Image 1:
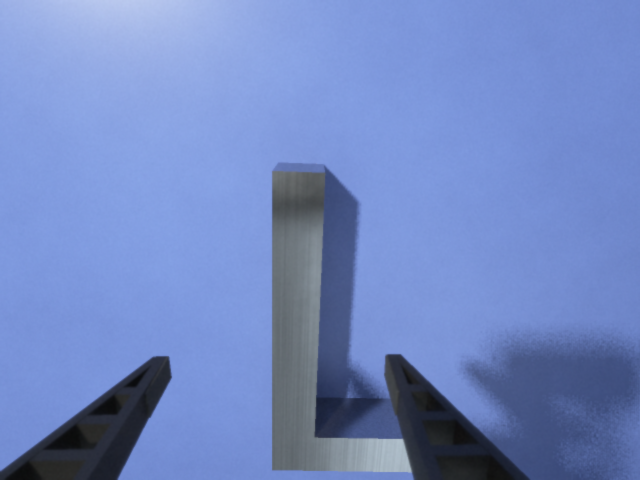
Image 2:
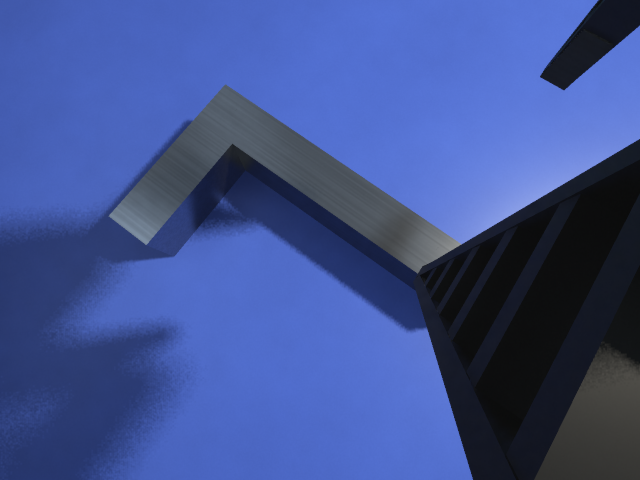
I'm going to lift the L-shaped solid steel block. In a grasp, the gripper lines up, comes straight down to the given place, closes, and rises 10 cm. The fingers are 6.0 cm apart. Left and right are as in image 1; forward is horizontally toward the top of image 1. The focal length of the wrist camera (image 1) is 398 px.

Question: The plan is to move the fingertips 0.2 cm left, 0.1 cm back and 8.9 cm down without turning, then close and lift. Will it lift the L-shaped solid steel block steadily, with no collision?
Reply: No
